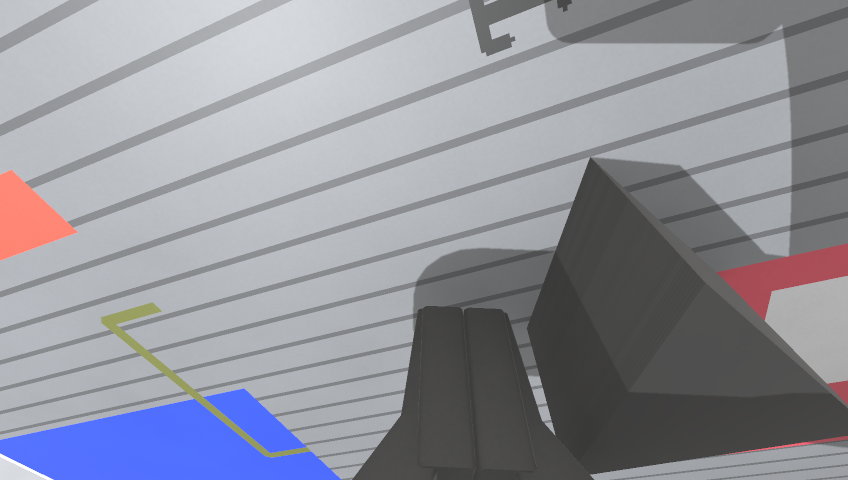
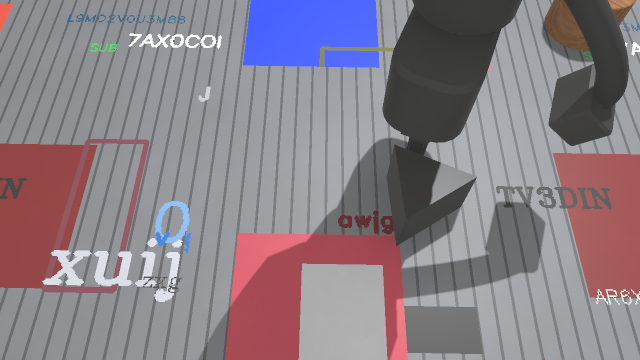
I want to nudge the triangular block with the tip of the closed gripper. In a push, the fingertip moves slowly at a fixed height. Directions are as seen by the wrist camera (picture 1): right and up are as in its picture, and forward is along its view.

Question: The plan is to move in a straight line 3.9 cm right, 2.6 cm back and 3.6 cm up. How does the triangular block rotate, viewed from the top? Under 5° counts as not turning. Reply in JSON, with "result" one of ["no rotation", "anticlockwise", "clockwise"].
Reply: {"result": "clockwise"}
